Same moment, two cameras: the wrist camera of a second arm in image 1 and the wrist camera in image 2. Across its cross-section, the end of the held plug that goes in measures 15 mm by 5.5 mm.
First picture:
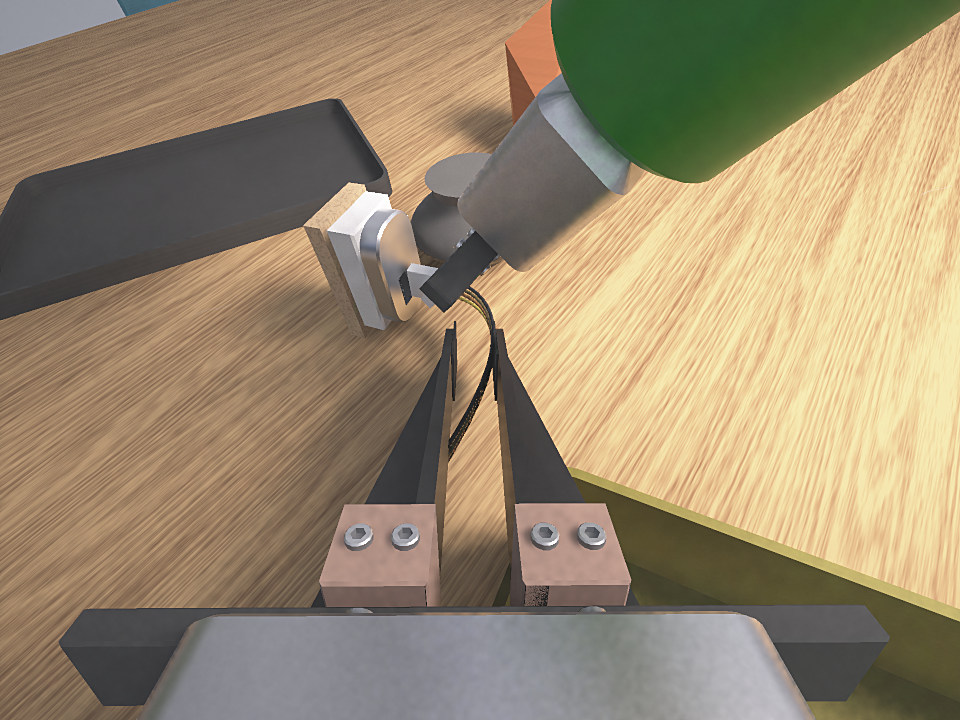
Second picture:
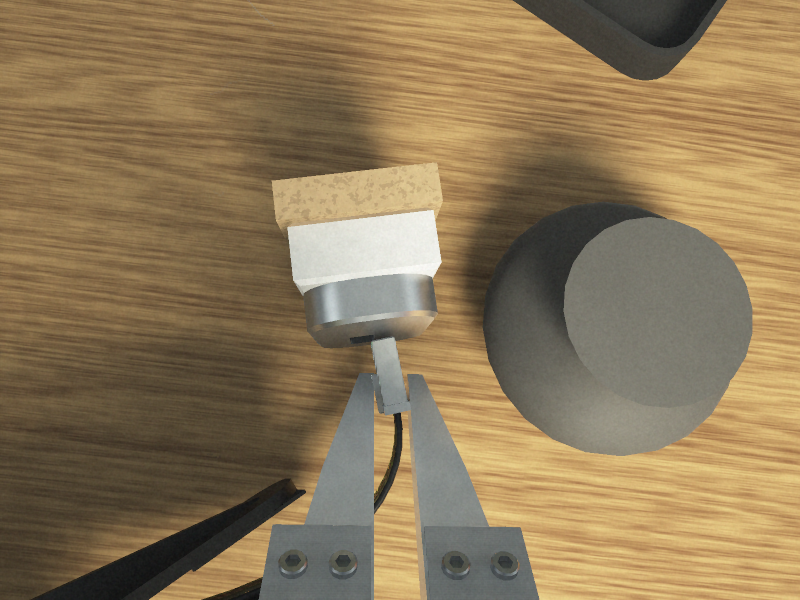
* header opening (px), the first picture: x=405, y=288
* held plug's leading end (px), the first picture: x=411, y=279
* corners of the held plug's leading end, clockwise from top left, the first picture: x=411, y=262, x=416, y=288, x=411, y=296, x=406, y=270
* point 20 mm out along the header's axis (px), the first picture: x=446, y=297
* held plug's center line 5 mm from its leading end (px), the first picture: x=421, y=282
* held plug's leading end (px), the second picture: x=381, y=339
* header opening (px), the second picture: x=362, y=339
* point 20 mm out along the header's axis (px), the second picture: x=373, y=422
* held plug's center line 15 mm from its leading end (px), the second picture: x=394, y=401
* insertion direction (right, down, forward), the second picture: [-0.14, -0.98, 0.17]
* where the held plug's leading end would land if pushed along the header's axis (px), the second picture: x=381, y=336
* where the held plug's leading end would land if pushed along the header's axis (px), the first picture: x=409, y=279
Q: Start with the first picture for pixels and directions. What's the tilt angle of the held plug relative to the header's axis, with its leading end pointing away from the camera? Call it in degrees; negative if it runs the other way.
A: -6
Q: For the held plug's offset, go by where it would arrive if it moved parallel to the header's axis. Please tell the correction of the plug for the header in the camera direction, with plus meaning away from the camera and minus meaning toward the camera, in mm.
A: -2 mm
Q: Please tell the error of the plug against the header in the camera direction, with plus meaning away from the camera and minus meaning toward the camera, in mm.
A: +2 mm
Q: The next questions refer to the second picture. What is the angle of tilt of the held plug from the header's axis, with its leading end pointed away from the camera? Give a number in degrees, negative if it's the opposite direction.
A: -4
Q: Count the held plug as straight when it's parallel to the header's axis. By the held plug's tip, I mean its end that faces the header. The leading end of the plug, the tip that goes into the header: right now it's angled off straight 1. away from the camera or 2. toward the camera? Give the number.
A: 2
